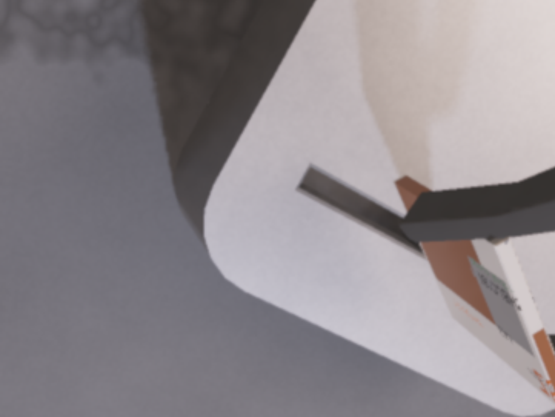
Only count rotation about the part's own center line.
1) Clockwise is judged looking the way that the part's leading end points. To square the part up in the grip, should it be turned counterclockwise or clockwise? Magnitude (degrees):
14 degrees counterclockwise
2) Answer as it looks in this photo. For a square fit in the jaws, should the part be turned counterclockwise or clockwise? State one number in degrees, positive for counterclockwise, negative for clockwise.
14
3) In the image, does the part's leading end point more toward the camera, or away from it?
away
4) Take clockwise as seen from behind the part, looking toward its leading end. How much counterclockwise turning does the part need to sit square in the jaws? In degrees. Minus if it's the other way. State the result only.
14
